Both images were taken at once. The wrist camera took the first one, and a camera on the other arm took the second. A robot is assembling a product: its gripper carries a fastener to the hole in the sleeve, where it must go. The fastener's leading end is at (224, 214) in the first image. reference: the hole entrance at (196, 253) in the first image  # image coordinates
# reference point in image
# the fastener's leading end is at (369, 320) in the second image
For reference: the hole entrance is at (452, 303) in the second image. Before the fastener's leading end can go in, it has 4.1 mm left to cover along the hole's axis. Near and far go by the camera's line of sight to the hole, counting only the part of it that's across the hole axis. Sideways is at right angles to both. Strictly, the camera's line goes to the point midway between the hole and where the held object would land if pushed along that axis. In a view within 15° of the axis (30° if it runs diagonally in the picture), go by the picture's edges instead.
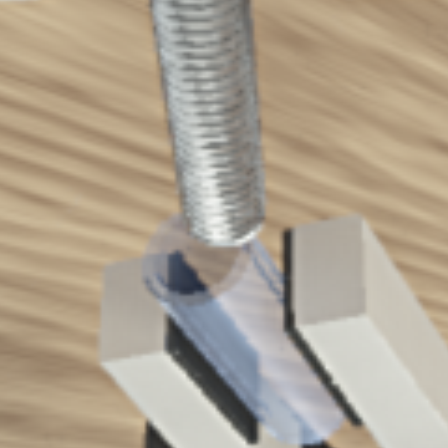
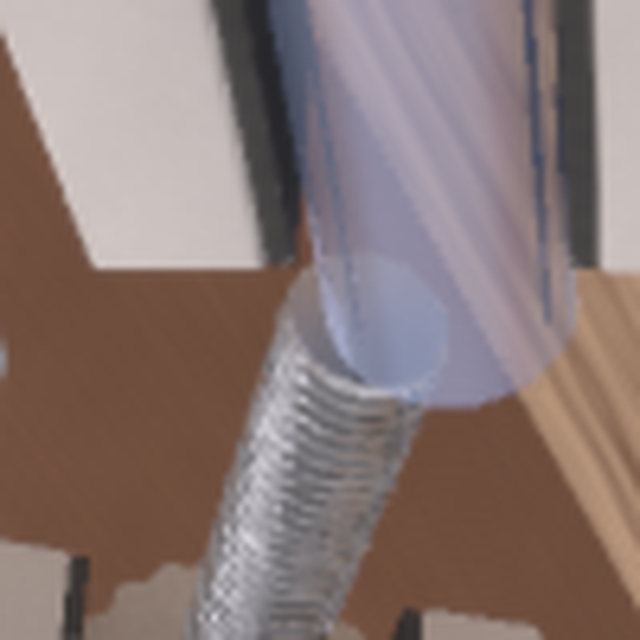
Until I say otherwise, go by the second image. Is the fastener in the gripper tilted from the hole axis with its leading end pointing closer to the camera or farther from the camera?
closer
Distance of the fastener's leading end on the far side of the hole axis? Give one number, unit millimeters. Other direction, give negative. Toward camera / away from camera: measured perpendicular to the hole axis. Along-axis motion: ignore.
3
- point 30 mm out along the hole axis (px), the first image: (82, 103)
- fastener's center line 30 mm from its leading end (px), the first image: (203, 33)
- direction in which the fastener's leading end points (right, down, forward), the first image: [0.00, 0.52, 0.85]
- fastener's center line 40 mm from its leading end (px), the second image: (253, 635)
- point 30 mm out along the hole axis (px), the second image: (483, 586)
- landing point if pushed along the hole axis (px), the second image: (362, 274)
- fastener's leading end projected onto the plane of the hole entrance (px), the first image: (237, 232)
